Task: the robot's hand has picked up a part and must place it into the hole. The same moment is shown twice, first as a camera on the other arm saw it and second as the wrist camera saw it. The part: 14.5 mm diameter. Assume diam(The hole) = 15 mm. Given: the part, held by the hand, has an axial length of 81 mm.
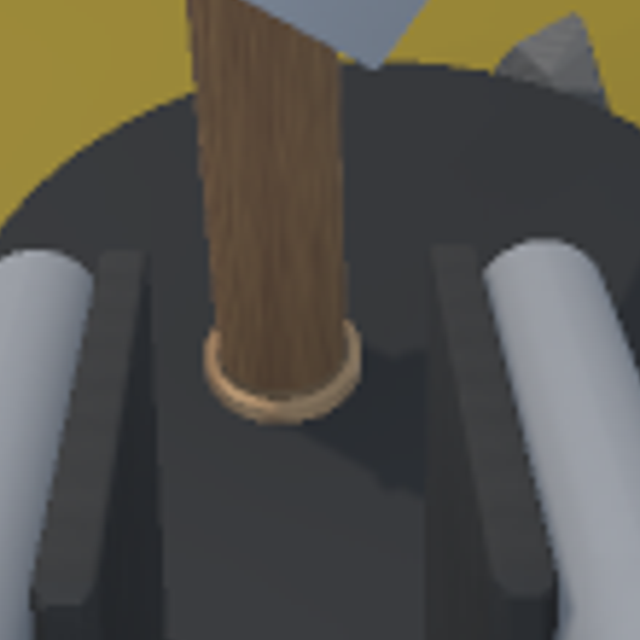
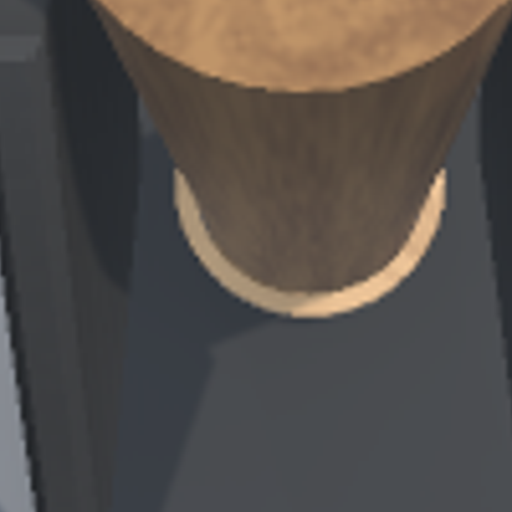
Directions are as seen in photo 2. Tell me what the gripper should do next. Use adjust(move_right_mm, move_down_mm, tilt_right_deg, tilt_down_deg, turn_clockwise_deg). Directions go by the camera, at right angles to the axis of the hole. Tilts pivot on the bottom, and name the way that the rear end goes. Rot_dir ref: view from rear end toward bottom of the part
adjust(-0.2, -0.1, 0, 0, 0)
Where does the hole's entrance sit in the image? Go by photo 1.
(282, 350)
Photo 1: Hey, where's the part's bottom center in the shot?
(282, 342)
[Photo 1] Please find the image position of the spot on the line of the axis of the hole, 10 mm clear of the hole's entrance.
(278, 287)
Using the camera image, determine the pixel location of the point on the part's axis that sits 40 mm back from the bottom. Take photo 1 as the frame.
(265, 60)
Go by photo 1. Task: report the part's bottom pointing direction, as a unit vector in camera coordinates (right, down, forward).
[0.03, 0.77, 0.64]
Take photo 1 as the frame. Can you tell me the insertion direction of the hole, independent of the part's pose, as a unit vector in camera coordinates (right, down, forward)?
[0.04, 0.77, 0.64]
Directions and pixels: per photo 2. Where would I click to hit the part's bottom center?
(312, 182)
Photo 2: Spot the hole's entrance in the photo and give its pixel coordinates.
(309, 182)
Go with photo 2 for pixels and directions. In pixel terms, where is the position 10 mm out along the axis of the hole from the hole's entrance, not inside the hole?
(309, 162)
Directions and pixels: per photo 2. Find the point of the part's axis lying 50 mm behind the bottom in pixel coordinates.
(308, 40)
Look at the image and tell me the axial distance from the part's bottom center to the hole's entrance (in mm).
1.1 mm
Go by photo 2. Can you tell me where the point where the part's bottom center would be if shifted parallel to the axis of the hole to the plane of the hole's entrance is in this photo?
(312, 184)
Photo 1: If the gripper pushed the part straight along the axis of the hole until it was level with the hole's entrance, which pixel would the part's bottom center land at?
(282, 349)
